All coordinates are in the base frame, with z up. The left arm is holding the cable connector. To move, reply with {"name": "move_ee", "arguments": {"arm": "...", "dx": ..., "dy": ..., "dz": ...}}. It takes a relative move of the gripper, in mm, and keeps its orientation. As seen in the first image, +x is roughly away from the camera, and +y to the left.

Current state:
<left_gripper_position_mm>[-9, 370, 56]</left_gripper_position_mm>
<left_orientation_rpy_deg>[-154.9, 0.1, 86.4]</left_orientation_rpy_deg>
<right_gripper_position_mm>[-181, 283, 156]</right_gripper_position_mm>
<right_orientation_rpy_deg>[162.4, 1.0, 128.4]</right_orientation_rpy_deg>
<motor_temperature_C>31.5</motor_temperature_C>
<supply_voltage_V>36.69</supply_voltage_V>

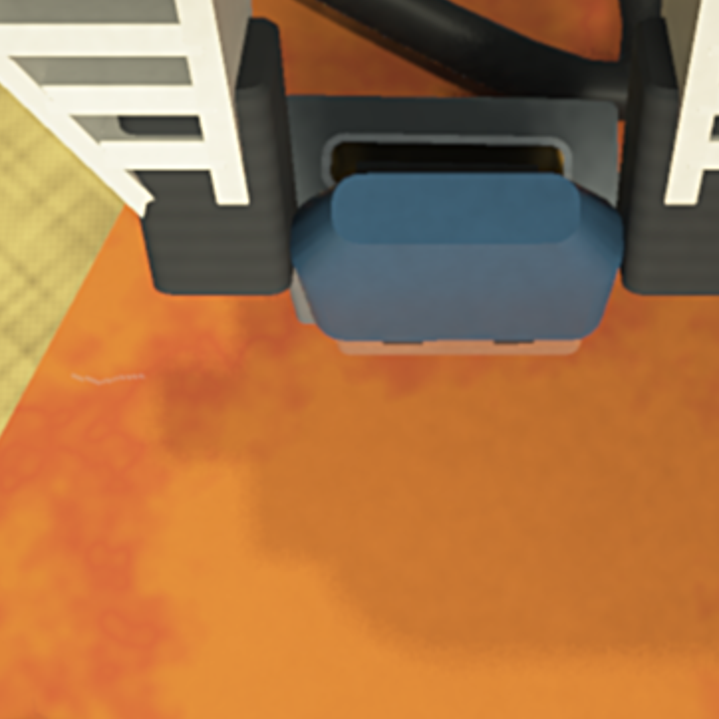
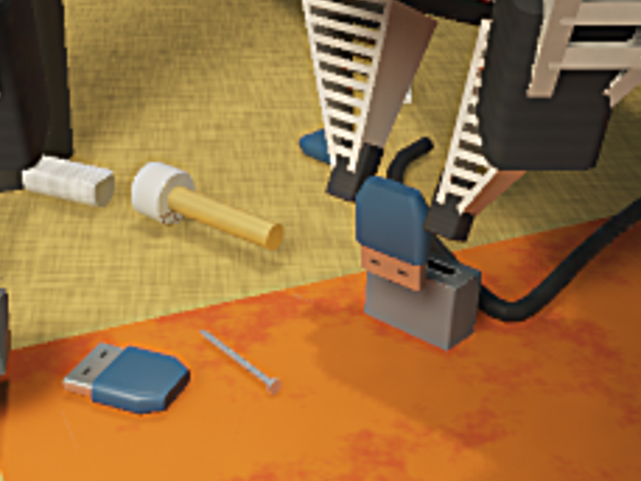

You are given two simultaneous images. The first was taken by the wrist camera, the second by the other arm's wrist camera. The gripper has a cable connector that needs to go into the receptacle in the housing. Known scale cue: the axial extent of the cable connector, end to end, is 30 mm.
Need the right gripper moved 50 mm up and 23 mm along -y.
{"name": "move_ee", "arguments": {"arm": "right", "dx": 0, "dy": -23, "dz": 50}}
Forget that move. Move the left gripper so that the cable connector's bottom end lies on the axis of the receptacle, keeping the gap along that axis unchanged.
{"name": "move_ee", "arguments": {"arm": "left", "dx": 18, "dy": 0, "dz": 0}}
